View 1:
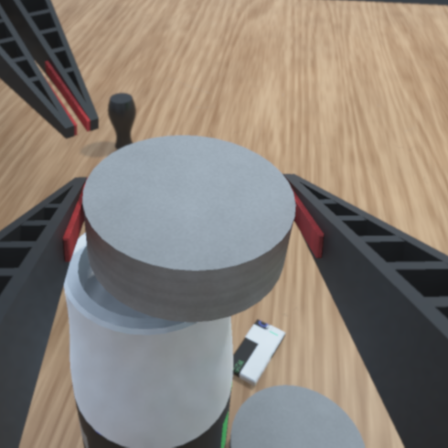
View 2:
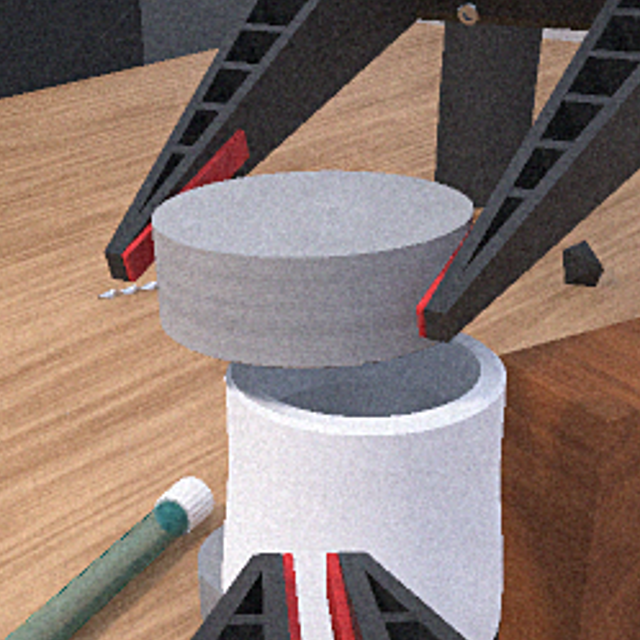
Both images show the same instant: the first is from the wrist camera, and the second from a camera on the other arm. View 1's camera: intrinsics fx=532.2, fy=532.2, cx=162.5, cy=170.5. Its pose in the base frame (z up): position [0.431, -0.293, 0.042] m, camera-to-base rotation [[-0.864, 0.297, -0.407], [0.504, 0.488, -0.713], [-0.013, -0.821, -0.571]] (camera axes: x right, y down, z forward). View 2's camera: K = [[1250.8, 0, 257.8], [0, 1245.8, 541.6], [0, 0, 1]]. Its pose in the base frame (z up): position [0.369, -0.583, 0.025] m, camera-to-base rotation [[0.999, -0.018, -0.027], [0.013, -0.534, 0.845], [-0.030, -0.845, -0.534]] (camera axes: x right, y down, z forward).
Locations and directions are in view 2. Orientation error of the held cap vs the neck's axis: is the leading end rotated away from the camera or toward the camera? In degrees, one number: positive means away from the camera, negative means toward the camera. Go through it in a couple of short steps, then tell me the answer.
If it were straight, the held cap would be seen about 68° from end-on
It's seen about 71° from end-on
Its upper end leans 71 - 68 = 3° away from the camera, so its leading end points toward the camera
Answer: -3
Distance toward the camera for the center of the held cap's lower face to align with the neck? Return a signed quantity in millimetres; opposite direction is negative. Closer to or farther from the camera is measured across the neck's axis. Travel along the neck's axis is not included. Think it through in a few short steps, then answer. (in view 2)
View 2: leading end at x=313, y=310, neck at x=364, y=366
View 1: leading end at x=185, y=242, neck at x=148, y=262
Let g be the gap along the axis, d the offset away from view 2's camera, and s the offset to the right in view 2
s ≈ -8.7 mm
In view 2 it looks 9.3 mm out along the axis: 0.91 g + 0.41 d + 0.01 s = 9.3
In view 1 it looks 4.8 mm out along the axis: 0.71 g - 0.64 d - 0.29 s = 4.8
Solving: g = 7.9 mm, d = 5.3 mm
Answer: 5.3
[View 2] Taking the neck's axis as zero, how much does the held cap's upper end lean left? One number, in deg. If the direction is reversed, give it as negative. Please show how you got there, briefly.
Leading end at x=313, y=310
10 mm back along its center line: x=312, y=253
If it were straight, that would be at x=313, y=254
The difference has a component of 0.9 px left
At about 6.04 px/mm, that's 0.9 / 6.04 = 0.1 mm
Its upper end leans asin(0.1 / 10) = 1° that way, so its leading end points right
Answer: 1
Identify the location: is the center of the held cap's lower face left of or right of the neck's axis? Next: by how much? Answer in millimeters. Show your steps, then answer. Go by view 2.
Leading end at x=313, y=310, neck at x=364, y=366
Gap along the axis ≈ 7.9 mm
Pushed straight on, it lands at x=313, y=353
Its miss has a component of 51.0 px left
Scale that way ≈ 5.85 px/mm
Offset = 51.0 / 5.85 = 8.7 mm
Answer: left, 8.7 mm
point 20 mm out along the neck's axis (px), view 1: x=146, y=205
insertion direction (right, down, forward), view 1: [0.01, 0.82, 0.57]
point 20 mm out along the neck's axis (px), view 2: x=366, y=252
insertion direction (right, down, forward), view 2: [0.03, 0.85, 0.53]
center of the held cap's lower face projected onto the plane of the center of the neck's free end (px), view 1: x=185, y=263
